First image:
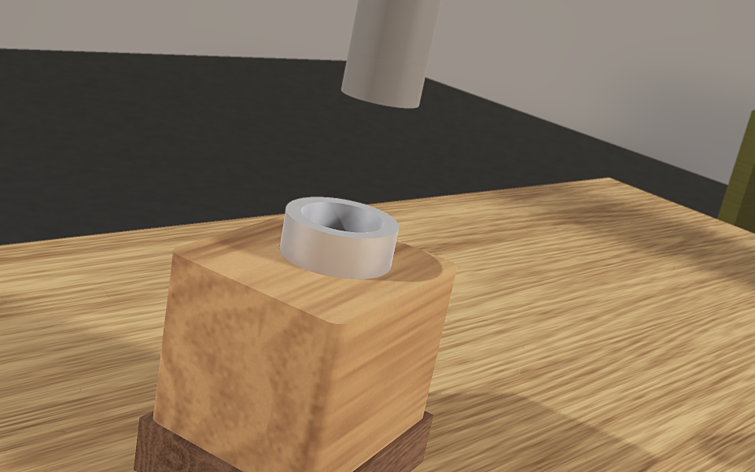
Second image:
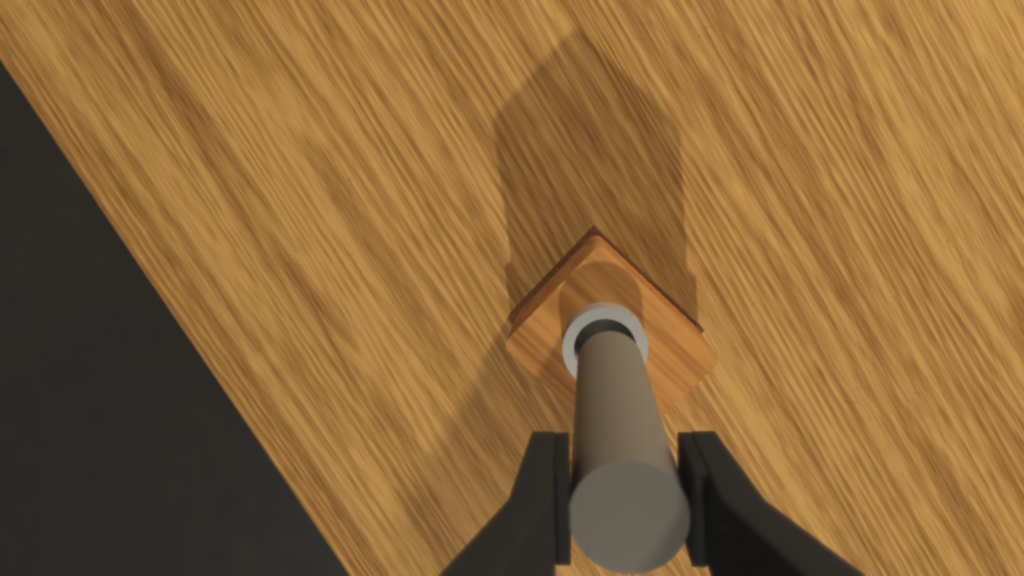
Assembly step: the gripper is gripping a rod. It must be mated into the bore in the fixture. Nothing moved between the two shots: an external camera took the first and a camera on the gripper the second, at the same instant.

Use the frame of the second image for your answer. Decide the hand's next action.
Shift the rod 3.8 mm down in the image. Then push it straight in.

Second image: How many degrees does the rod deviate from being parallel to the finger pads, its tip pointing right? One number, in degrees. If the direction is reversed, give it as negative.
+1
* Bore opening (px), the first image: [342, 216]
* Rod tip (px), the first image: [380, 97]
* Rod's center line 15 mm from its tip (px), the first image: [392, 34]
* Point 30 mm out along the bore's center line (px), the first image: [364, 98]
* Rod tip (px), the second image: [609, 362]
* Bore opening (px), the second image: [605, 349]
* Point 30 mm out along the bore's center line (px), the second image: [609, 374]
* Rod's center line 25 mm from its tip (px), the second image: [612, 386]
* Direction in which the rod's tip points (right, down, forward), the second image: [0.10, -0.14, 0.98]
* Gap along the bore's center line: 30.7 mm
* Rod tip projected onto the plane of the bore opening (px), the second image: [605, 338]
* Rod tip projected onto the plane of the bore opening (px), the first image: [357, 218]
